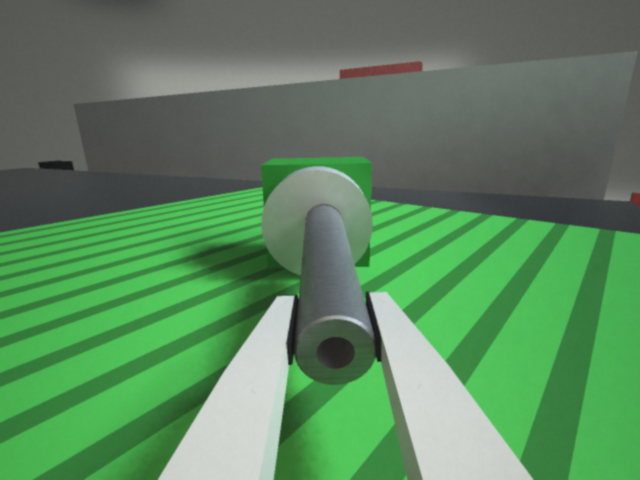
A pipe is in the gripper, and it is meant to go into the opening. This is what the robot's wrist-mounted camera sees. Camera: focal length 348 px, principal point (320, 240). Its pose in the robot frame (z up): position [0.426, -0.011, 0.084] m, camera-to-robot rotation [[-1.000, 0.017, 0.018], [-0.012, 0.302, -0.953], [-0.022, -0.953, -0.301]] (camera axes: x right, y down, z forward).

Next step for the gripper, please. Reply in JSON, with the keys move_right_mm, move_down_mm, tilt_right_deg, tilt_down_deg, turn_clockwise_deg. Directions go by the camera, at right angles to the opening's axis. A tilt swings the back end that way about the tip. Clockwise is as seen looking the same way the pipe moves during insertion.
{"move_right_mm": -0.2, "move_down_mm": 0.1, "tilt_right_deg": -2, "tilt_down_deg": -2, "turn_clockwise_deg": 0}

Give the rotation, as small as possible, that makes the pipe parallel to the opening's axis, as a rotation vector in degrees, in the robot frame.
[2, 0, -2]

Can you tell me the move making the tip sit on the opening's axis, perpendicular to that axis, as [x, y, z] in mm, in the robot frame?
[0.2, 0.0, -0.1]

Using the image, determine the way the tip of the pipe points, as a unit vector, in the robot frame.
[0.03, -1.00, 0.03]

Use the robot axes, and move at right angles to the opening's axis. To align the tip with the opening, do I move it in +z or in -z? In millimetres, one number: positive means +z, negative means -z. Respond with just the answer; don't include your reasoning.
0

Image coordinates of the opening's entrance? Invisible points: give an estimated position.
(323, 222)

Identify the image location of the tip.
(324, 223)

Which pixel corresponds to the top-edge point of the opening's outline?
(323, 203)

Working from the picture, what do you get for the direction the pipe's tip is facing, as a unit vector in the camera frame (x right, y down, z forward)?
[-0.01, -0.33, 0.94]

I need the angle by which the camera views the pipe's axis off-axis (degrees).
17

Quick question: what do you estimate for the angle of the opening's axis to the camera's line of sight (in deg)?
15

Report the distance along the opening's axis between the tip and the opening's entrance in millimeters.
Unclear from nearly end-on: probably 0 to 14 mm. A side view would settle it.

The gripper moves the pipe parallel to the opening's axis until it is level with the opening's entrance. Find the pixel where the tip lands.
(324, 222)
